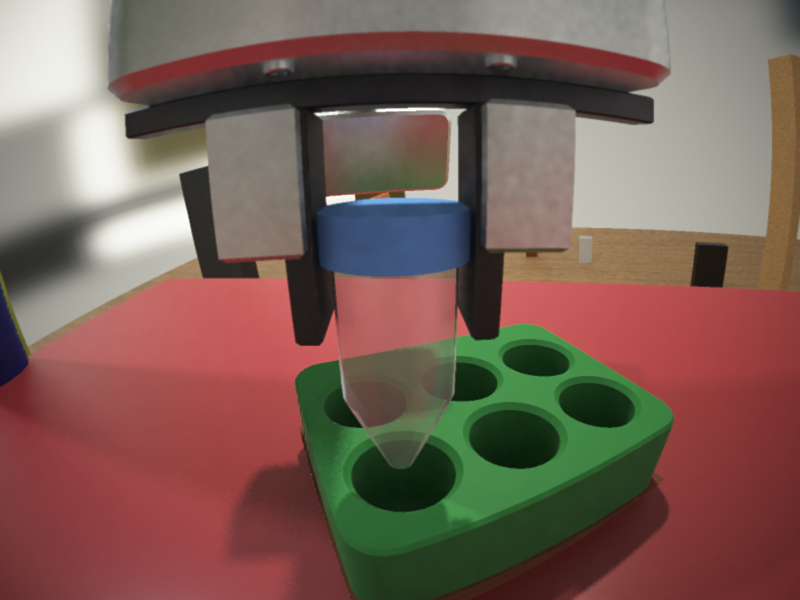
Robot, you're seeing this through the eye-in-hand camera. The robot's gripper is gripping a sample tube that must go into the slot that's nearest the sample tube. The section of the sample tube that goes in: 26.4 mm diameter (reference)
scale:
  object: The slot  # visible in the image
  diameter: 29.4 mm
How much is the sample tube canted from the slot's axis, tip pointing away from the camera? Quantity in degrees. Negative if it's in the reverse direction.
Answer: 0
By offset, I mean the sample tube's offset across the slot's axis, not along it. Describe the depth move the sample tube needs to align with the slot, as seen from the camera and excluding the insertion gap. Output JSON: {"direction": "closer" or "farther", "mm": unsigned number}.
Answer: {"direction": "farther", "mm": 1.6}
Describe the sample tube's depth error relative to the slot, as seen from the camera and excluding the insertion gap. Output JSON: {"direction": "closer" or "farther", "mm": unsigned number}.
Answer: {"direction": "closer", "mm": 1.6}
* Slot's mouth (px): x=403, y=467
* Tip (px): x=400, y=460
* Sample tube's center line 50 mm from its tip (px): x=395, y=281
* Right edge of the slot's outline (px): x=455, y=465
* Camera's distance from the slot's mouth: 11.4 cm
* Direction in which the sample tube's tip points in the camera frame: [0.02, 0.94, 0.35]
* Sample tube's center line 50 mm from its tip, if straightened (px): x=395, y=281
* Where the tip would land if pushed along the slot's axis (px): x=401, y=471
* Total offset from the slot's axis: 1.7 mm
